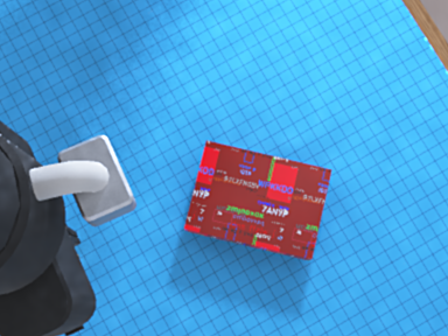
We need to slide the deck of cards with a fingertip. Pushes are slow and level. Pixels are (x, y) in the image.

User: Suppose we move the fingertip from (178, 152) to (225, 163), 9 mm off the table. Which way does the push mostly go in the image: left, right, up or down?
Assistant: right

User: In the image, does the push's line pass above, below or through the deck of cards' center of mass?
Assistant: Above it

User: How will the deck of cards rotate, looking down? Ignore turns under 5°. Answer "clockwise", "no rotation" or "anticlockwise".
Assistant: clockwise
